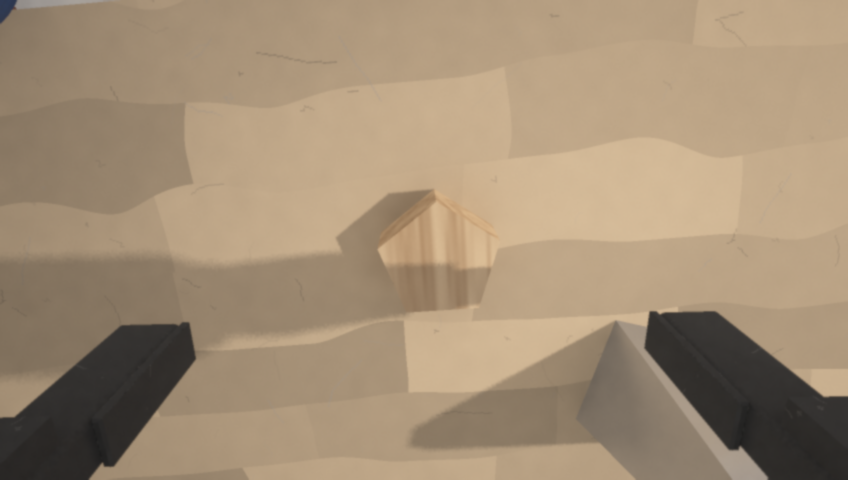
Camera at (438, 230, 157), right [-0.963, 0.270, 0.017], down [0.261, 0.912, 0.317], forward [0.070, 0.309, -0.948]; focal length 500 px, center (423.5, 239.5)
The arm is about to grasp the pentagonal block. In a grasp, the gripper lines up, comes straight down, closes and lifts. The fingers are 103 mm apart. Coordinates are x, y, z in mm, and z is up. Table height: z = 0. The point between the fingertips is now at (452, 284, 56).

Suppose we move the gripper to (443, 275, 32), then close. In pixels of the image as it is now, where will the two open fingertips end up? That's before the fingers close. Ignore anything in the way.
(248, 256) and (636, 247)

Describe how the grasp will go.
The fingers miss it, and close on air.
